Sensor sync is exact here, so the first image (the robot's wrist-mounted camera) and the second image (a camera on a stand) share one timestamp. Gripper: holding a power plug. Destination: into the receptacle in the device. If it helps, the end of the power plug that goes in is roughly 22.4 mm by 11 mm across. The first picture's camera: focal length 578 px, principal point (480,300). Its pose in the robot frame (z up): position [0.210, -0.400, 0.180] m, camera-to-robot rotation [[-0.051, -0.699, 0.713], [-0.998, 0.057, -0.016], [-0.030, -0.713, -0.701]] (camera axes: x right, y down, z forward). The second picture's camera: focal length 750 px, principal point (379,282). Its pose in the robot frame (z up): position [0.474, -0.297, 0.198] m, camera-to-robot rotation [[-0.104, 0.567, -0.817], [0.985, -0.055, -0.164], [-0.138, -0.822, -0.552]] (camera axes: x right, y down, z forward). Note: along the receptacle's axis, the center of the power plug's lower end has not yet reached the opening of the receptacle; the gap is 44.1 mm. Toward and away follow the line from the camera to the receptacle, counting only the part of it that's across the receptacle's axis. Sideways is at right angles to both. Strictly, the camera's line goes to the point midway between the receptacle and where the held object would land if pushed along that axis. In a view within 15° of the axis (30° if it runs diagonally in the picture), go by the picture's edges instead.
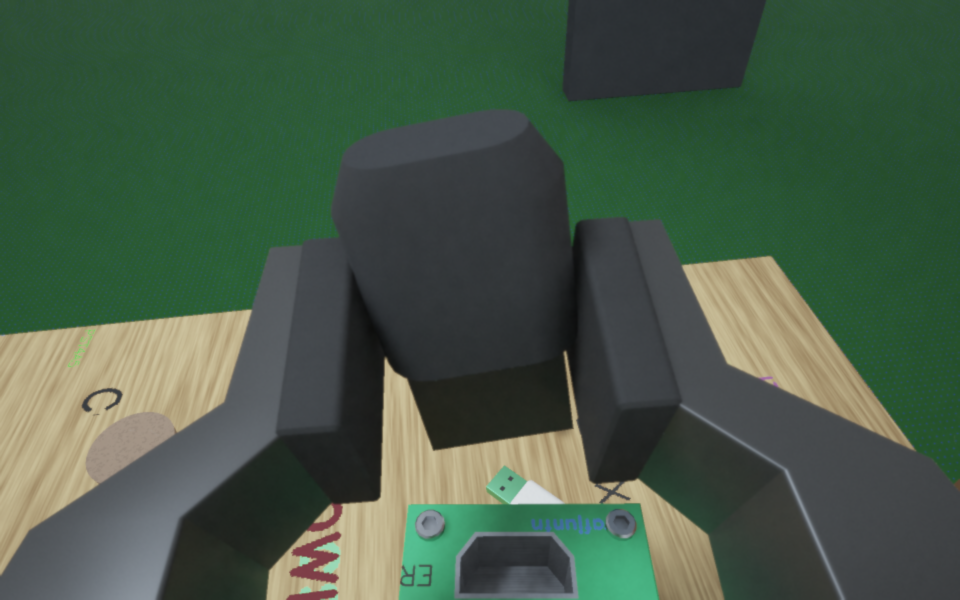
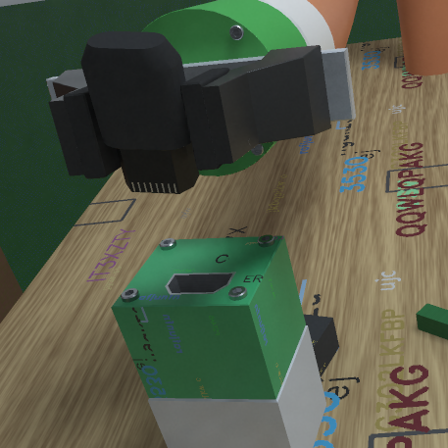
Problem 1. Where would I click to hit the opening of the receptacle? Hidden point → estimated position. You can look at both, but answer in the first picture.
(515,563)

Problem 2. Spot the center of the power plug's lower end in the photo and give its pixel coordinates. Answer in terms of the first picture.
(500,414)

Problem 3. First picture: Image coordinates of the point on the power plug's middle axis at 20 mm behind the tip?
(478,323)

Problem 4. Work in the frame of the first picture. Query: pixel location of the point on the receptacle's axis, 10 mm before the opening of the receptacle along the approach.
(515,543)

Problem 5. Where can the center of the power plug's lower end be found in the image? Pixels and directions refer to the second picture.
(161,183)

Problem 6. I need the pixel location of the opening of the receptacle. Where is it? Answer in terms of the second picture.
(198,283)

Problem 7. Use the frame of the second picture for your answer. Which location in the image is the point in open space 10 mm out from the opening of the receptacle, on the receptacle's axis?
(190,260)

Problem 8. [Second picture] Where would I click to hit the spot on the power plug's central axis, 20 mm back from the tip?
(147,128)

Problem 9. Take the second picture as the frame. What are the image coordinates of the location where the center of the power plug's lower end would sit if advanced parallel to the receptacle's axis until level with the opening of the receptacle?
(198,294)

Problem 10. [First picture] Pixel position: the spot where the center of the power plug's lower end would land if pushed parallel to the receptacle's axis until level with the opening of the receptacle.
(501,530)

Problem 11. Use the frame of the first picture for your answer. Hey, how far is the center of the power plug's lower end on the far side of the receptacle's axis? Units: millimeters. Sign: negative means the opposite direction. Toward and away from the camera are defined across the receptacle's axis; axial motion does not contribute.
7.0

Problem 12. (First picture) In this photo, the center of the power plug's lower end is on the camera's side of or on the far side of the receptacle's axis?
far side

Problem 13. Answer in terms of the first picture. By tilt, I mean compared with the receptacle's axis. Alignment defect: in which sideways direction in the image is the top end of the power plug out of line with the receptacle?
Left

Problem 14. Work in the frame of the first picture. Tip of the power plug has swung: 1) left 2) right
2

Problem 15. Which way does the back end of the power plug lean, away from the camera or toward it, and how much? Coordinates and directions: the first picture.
Away from the camera, 6 degrees.

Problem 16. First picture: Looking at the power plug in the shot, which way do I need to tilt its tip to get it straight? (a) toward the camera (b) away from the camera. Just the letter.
b

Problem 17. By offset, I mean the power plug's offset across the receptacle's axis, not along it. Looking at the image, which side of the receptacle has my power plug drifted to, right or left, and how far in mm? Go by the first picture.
Left, 3.0 mm

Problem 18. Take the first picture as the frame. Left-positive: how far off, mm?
3.0 mm

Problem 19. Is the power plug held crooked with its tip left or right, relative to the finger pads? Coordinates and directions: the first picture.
right

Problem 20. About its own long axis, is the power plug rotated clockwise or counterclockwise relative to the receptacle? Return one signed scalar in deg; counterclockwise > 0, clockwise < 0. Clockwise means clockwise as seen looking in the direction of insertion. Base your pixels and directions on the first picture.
4

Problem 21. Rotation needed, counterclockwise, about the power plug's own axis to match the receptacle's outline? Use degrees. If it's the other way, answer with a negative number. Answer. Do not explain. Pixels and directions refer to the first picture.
-4
